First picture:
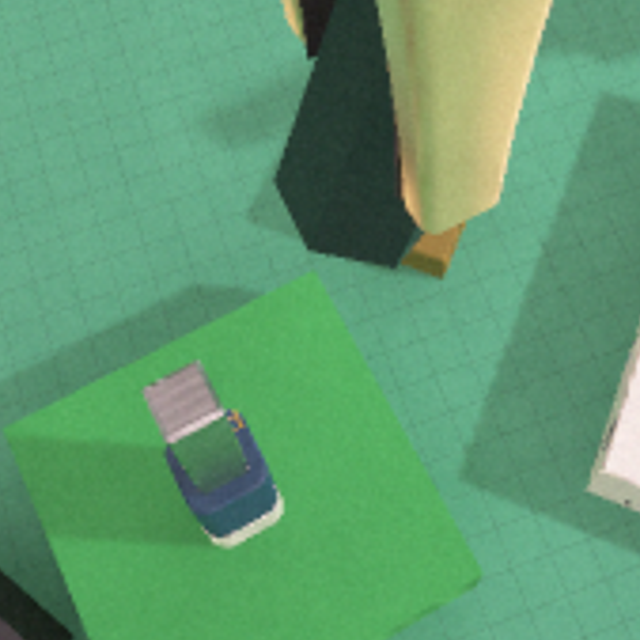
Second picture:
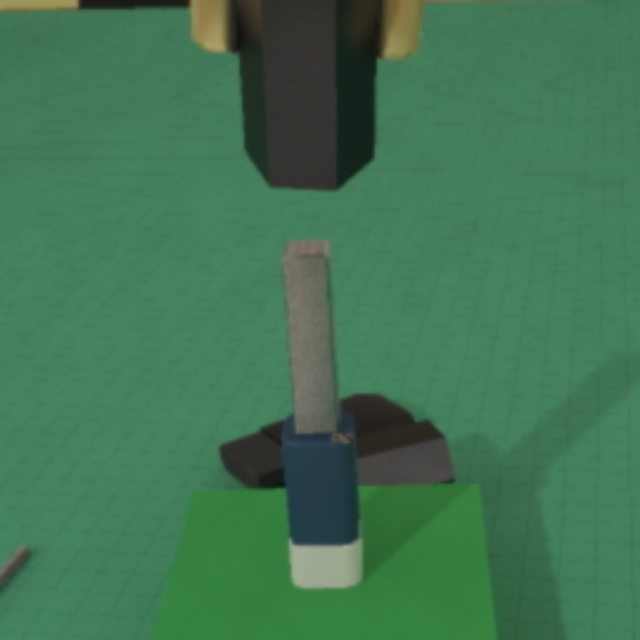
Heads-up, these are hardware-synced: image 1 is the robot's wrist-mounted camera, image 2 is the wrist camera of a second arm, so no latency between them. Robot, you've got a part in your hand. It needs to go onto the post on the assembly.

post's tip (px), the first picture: (182, 399)
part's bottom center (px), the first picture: (356, 200)
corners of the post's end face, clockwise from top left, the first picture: (146, 389), (195, 363), (218, 410), (168, 437)
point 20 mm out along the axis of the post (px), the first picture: (160, 360)
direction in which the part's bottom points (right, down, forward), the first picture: [-0.27, 0.62, 0.74]
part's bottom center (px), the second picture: (309, 156)
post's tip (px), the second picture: (305, 246)
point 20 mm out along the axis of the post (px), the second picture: (299, 152)
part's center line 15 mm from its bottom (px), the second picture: (307, 83)
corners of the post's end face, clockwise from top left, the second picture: (287, 240), (325, 239), (323, 252), (284, 254)
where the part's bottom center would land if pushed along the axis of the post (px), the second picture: (319, 306)
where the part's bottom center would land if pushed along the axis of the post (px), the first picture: (359, 274)
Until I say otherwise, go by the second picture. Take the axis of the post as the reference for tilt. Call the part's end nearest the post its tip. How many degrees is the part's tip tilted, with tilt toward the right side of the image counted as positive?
-1.9°
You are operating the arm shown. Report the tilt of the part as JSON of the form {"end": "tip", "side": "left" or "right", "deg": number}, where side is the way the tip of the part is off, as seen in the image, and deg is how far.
{"end": "tip", "side": "left", "deg": 1.9}
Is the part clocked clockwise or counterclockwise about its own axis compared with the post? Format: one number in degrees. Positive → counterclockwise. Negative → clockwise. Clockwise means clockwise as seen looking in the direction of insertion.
26.1
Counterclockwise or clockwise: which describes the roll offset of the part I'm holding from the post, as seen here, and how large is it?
Counterclockwise, 26.1°.
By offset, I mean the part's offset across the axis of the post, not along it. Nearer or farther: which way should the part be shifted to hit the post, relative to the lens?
Farther
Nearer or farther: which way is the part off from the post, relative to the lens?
Nearer
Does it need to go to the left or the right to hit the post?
left
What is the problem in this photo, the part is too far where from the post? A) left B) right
B
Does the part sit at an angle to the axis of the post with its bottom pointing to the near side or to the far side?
far side
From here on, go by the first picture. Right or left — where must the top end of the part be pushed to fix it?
It must be pushed to the left.
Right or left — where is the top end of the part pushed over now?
It is pushed over to the right.
